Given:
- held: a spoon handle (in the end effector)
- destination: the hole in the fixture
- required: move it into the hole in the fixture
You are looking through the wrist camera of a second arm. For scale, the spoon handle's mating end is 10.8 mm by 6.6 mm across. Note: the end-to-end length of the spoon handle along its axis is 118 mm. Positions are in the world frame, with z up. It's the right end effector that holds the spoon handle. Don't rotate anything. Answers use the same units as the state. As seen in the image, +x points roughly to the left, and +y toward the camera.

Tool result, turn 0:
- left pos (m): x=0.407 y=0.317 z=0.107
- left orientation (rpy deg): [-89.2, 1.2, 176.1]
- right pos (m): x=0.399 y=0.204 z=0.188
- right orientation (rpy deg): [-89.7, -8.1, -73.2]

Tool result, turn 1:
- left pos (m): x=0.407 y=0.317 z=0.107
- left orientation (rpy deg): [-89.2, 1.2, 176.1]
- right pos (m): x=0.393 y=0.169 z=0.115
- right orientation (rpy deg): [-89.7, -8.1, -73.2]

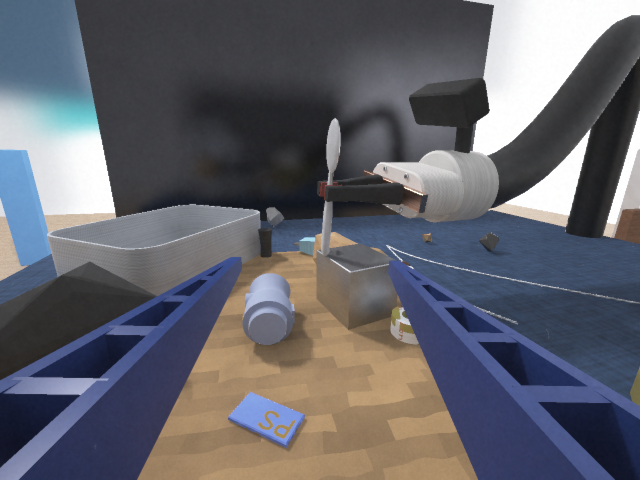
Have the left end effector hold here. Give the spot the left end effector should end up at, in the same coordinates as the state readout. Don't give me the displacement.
x=0.407 y=0.317 z=0.107
